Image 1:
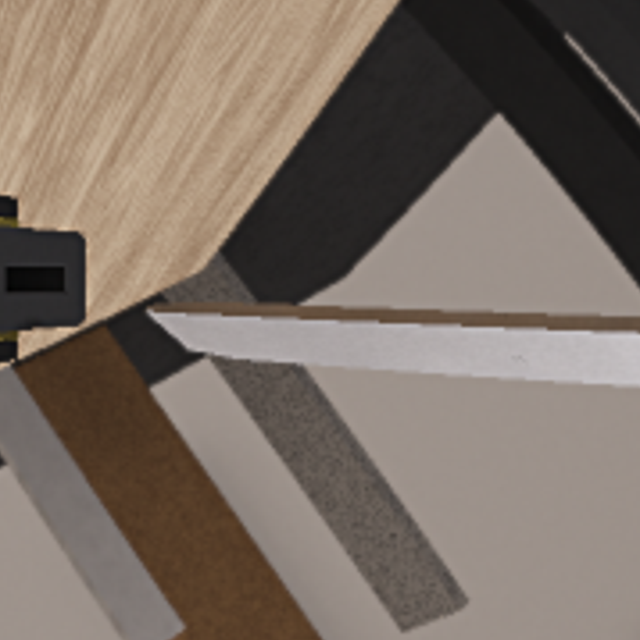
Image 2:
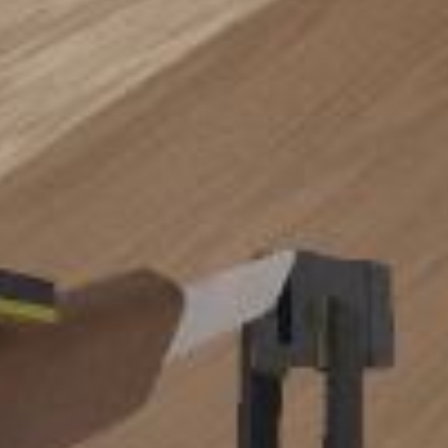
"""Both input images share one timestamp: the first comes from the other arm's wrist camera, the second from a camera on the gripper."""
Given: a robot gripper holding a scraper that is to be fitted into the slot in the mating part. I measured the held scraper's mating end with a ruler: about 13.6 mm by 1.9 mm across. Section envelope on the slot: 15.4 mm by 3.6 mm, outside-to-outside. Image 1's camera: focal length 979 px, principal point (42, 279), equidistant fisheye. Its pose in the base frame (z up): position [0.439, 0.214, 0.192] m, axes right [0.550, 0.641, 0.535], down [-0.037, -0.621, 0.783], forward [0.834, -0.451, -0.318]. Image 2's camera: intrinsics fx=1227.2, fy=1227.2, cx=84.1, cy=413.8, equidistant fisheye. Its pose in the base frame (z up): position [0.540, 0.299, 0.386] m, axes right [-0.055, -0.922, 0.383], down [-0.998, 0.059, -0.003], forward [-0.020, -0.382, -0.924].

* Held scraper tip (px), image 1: (168, 328)
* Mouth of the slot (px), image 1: (38, 279)
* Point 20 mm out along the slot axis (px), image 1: (163, 279)
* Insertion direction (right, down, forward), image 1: [-0.83, 0.00, 0.55]
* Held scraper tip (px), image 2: (284, 277)
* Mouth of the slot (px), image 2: (283, 309)
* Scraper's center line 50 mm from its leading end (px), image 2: (196, 315)
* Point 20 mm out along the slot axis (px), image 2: (251, 306)
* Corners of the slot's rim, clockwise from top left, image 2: (274, 276), (289, 275), (291, 342), (276, 343)
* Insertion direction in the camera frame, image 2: [0.48, -0.04, 0.87]
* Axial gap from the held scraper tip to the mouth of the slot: 18 mm
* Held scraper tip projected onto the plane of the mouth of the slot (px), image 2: (311, 282)
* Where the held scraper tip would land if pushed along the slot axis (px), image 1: (60, 325)
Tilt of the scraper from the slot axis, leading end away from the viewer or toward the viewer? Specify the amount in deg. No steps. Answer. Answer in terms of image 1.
Away, 11°
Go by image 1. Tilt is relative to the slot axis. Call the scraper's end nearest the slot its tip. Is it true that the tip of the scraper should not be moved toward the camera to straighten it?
No
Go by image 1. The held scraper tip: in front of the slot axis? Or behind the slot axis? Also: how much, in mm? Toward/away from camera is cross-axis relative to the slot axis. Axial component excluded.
Behind, 6 mm
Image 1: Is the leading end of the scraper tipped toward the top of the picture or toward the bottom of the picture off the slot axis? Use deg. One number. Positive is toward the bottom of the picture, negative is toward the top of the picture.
-1
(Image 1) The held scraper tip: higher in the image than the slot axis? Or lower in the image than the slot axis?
Lower
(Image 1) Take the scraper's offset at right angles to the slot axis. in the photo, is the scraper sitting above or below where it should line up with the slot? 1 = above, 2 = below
2
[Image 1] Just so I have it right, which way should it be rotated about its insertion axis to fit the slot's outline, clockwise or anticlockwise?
Anticlockwise
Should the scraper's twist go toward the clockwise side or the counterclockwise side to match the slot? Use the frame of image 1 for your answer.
counterclockwise
